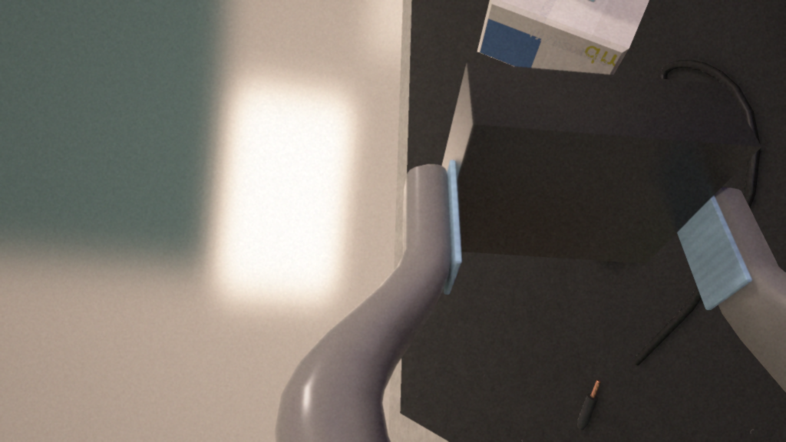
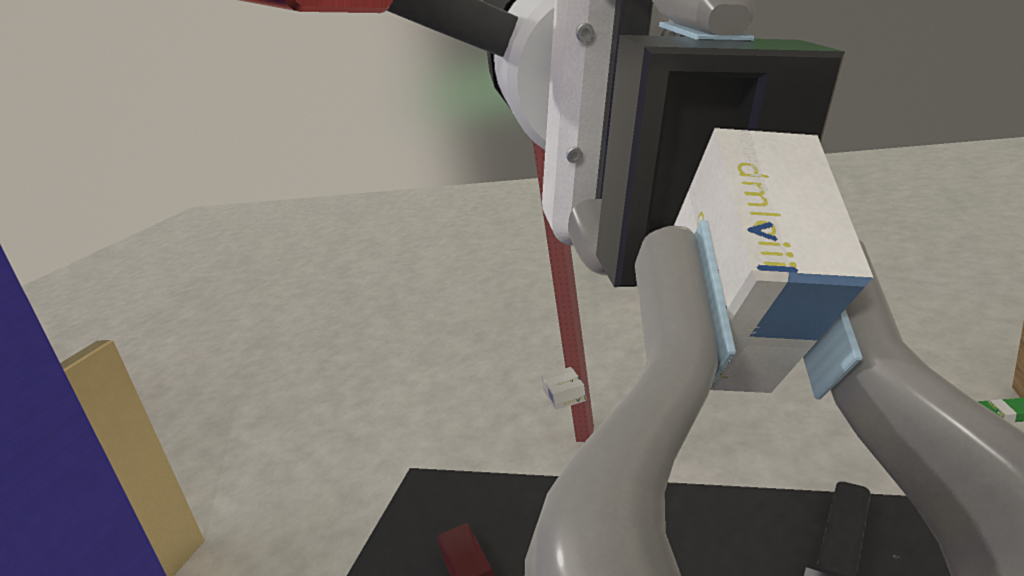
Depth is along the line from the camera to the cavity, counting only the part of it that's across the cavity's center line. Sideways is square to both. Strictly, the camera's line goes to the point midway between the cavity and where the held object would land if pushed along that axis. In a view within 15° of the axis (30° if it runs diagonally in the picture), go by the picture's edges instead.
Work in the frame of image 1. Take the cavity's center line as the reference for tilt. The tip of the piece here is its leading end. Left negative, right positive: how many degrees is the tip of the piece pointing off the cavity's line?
-26°
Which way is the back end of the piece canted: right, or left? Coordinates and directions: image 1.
It's canted right.
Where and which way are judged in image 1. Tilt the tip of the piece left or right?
Right
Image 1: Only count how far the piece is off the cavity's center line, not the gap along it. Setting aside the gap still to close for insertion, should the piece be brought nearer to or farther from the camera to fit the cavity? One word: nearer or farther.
farther
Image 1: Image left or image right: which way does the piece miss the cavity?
Image right
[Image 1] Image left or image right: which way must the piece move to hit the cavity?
Image left
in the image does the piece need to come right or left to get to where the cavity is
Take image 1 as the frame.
left
